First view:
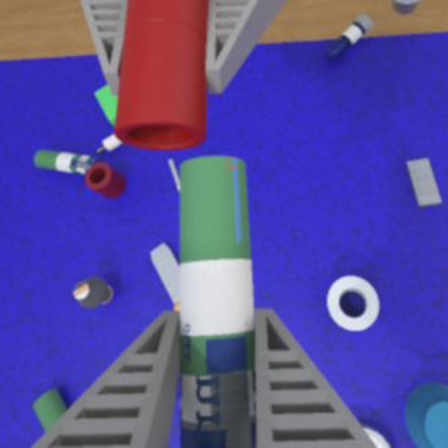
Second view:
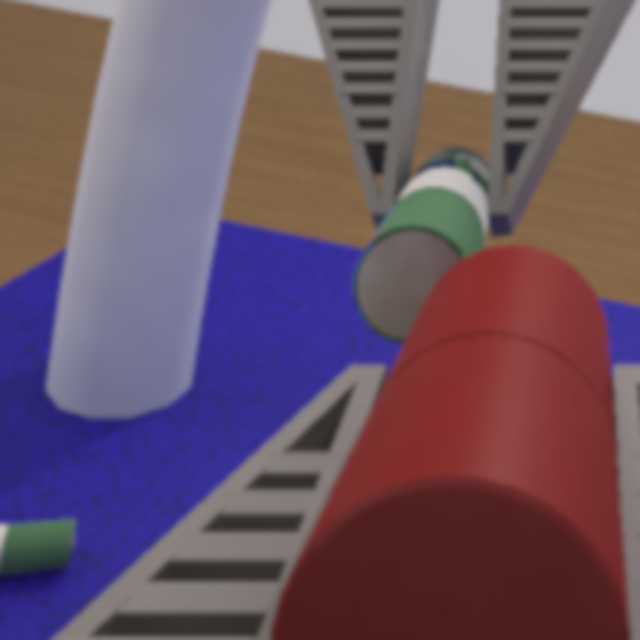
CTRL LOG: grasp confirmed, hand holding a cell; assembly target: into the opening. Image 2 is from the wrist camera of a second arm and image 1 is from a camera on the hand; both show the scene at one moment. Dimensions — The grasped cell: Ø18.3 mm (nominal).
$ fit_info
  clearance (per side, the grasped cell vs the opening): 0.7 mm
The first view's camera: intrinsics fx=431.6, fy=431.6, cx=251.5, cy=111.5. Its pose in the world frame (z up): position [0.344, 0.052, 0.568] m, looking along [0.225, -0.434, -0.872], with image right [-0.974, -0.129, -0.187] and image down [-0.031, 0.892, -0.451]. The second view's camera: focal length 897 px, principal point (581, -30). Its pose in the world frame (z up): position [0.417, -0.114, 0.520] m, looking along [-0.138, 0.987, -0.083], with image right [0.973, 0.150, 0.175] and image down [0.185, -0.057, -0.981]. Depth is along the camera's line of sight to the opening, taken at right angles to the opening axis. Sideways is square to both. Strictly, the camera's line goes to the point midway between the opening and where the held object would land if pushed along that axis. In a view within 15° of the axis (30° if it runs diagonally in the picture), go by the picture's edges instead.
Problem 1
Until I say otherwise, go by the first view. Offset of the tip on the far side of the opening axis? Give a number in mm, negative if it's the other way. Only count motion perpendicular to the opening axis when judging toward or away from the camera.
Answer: -7.0
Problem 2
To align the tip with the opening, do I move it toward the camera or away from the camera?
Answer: Away
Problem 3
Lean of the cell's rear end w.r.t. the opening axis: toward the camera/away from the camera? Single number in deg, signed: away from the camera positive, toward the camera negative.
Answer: 0
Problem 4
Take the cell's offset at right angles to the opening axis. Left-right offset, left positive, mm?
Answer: -15.1 mm
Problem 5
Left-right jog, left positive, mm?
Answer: 15.1 mm
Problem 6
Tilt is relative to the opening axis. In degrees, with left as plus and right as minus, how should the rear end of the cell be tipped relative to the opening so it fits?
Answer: +2°
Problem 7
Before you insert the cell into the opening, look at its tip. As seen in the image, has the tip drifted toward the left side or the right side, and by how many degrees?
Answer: The left side, 2 degrees
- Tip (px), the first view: (212, 164)
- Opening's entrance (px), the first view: (161, 137)
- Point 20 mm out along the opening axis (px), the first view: (157, 205)
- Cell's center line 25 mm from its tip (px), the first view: (215, 257)
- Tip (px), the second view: (411, 285)
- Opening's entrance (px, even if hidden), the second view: (512, 340)
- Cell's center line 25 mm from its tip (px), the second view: (432, 238)
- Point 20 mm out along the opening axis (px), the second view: (521, 291)
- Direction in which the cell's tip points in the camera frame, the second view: [0.04, -0.01, -1.00]
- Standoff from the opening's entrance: 9.7 mm
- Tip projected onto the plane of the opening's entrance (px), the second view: (398, 308)
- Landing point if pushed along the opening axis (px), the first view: (213, 131)
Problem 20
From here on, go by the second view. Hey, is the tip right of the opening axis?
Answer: No
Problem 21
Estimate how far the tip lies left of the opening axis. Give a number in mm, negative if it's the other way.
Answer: 16.6
